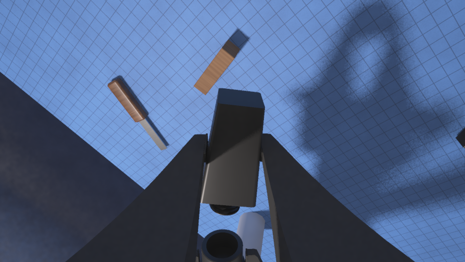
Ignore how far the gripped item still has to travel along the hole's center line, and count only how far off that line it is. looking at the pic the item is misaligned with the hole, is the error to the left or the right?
to the right
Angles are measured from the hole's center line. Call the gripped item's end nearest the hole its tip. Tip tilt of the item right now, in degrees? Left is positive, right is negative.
+7°
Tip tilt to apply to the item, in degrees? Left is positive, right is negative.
-7°
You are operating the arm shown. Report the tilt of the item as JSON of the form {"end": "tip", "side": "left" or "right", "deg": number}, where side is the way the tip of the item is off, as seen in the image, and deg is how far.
{"end": "tip", "side": "left", "deg": 7}
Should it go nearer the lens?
Yes
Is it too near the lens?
No
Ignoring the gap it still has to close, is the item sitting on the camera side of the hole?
No
